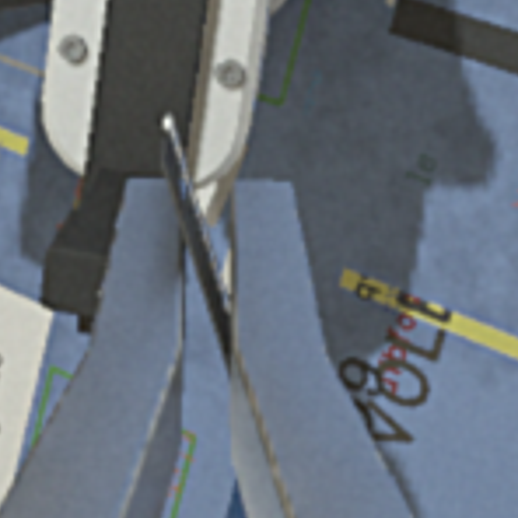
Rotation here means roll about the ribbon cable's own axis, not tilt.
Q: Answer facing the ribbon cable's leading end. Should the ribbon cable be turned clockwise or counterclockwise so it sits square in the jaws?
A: Counterclockwise
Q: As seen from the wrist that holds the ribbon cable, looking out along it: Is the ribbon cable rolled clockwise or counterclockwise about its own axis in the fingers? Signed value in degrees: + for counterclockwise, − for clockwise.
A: 18
